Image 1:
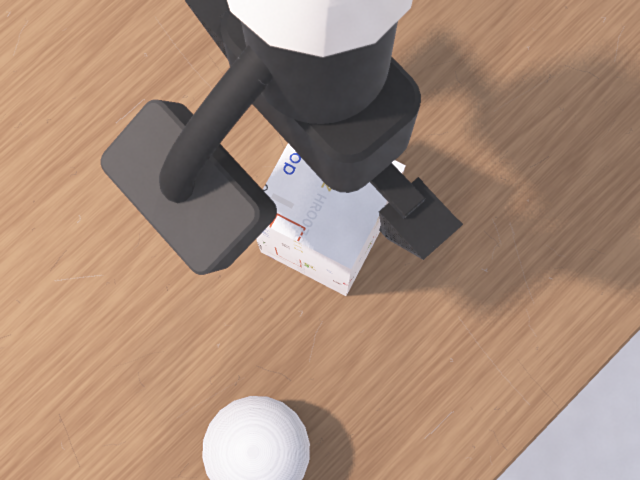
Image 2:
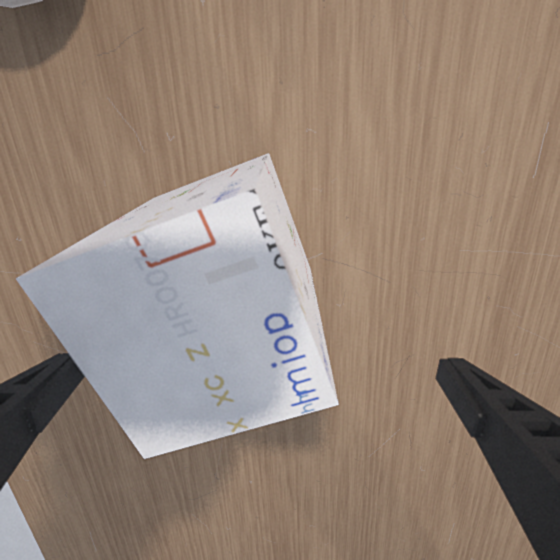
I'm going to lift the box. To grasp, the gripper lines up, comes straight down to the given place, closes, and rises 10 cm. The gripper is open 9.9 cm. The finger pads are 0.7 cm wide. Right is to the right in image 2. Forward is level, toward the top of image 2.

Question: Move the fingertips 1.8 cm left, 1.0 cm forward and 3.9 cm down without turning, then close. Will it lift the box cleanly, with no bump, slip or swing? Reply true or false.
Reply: true
